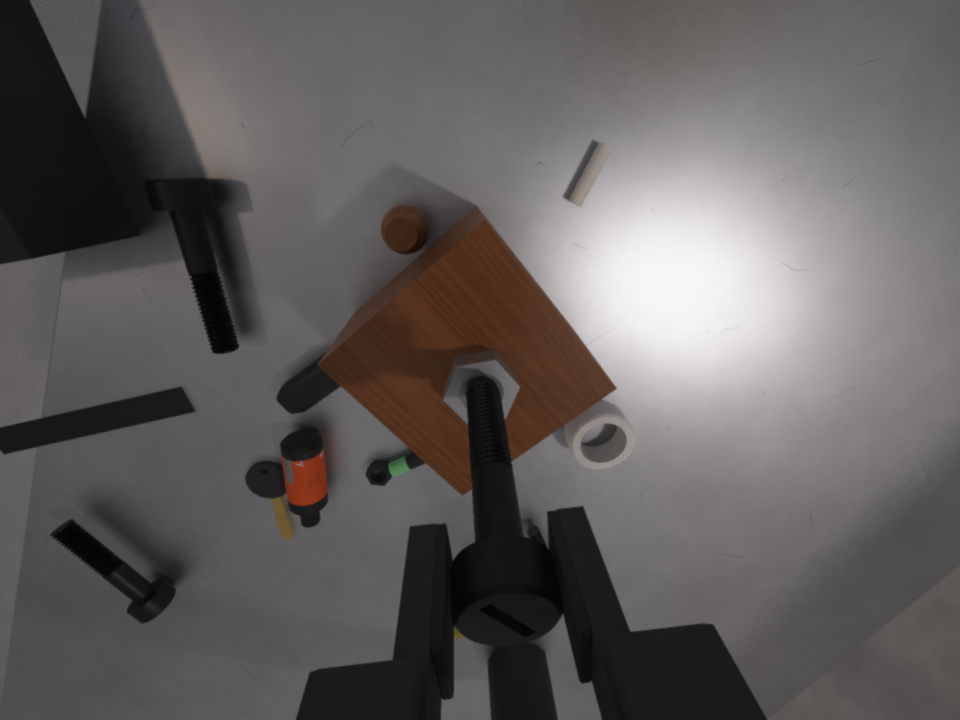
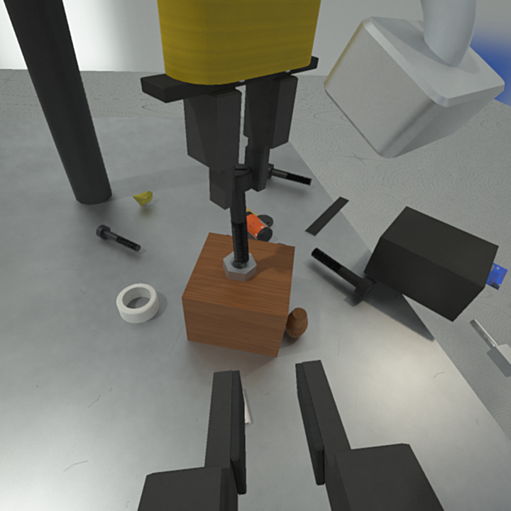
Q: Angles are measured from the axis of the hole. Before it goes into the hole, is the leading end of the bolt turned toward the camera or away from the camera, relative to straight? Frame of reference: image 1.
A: toward
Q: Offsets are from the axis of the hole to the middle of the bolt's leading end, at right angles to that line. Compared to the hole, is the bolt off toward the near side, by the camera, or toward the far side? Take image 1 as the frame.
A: Toward the near side, 3 mm.
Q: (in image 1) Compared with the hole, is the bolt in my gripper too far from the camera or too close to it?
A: It's too close to the camera.
